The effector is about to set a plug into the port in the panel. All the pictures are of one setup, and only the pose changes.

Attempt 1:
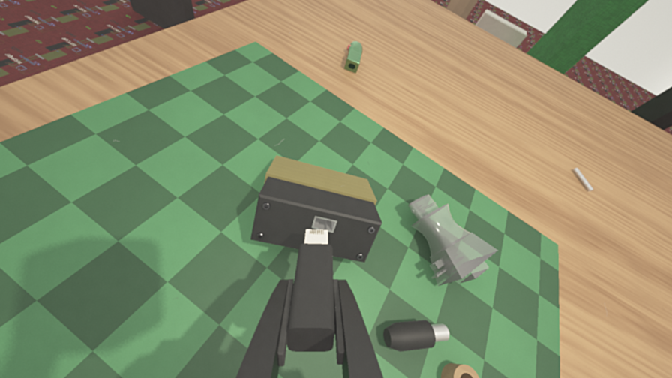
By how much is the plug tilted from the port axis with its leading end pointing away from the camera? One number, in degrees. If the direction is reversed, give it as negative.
-3
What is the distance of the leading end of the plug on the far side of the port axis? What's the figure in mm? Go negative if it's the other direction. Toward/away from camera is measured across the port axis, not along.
-1.2
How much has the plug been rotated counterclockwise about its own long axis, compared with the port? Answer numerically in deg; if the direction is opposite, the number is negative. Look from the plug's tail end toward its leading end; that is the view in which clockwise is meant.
13

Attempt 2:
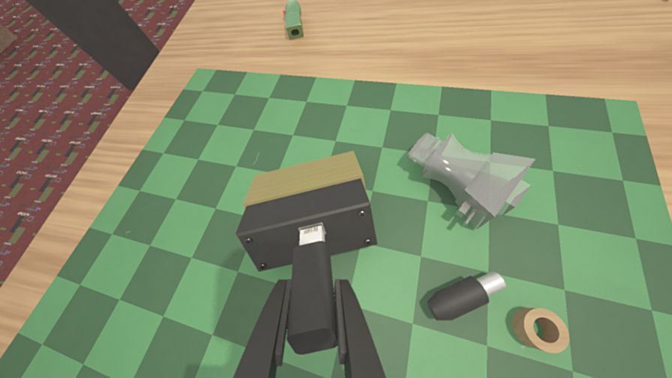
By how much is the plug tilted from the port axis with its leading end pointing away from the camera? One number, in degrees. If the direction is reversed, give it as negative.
0
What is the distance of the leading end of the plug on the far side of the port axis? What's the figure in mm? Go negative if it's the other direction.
-0.1
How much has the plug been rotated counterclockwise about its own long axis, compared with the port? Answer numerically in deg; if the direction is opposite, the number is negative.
0

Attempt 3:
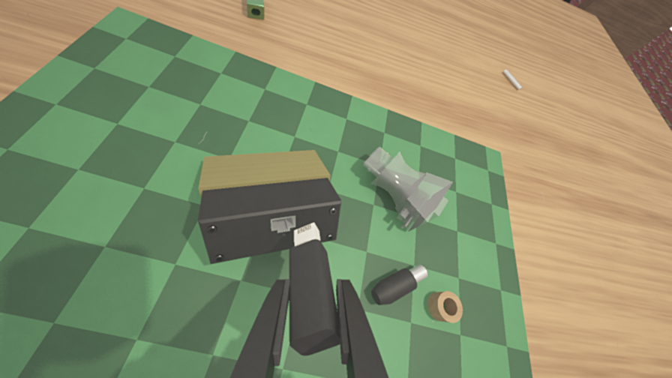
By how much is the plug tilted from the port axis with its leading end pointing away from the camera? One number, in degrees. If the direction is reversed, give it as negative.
3
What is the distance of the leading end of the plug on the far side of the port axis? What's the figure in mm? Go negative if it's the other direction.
2.2
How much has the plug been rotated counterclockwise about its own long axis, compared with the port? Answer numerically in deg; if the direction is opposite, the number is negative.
26

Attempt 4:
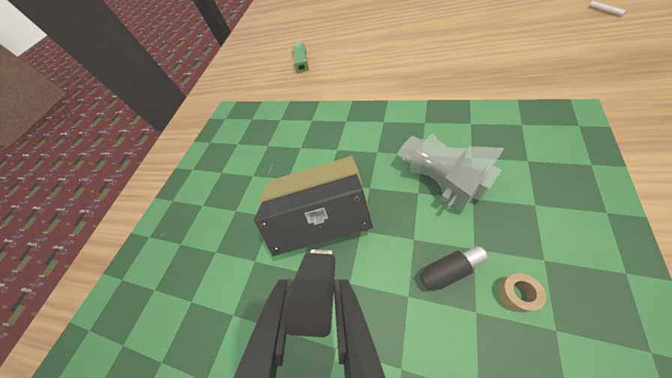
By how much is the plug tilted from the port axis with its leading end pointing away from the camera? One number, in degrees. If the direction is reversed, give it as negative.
19
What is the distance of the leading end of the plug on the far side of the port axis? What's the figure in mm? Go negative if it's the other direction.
9.6
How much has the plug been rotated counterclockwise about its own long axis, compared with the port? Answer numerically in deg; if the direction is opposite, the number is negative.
-20

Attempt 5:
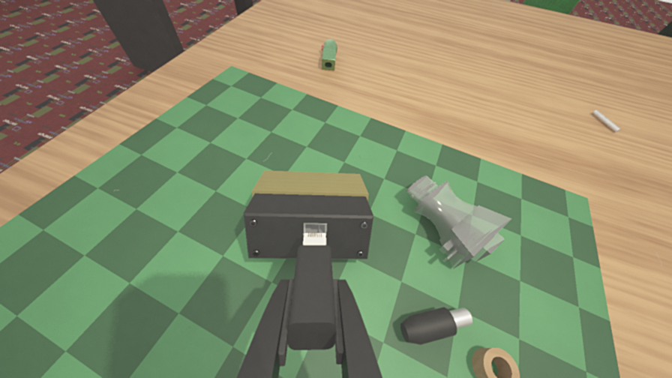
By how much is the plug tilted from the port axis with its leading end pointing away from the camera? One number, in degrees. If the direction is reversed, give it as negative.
0
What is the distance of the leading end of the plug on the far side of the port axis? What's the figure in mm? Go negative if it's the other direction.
0.0
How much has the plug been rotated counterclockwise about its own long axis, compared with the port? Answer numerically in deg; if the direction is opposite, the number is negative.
0

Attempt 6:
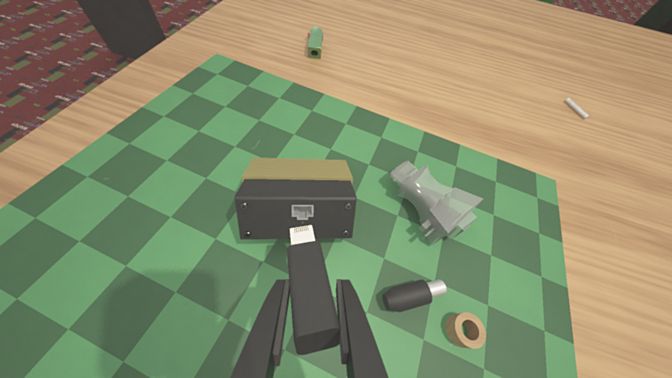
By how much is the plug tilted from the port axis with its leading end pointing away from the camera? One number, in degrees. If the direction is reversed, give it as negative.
-6
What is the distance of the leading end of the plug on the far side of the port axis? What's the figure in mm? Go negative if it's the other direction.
-1.5
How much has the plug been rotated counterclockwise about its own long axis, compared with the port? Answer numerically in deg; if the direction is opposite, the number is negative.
6

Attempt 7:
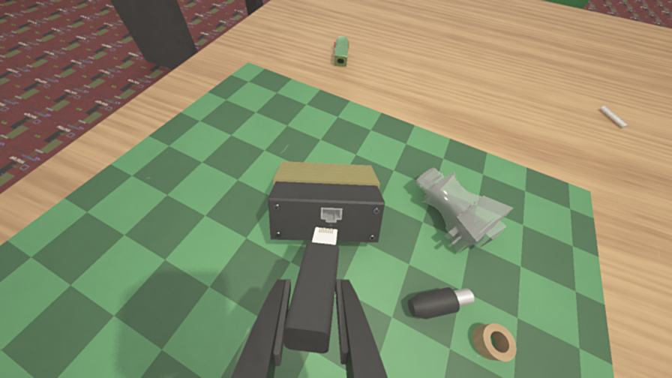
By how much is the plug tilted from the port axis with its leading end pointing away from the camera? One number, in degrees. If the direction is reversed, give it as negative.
-5
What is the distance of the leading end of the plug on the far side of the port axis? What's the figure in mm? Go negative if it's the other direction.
-2.9
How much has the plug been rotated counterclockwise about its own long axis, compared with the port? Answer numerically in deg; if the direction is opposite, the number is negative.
0

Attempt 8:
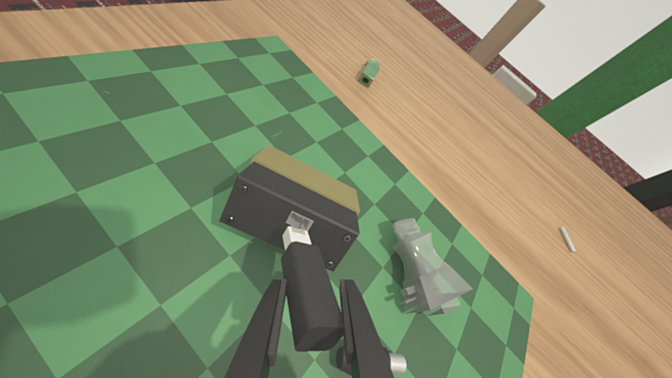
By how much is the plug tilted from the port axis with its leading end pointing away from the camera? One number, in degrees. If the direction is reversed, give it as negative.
-4
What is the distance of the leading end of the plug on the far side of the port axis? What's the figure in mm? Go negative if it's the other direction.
3.2
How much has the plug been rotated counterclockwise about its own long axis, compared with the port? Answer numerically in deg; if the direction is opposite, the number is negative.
-2
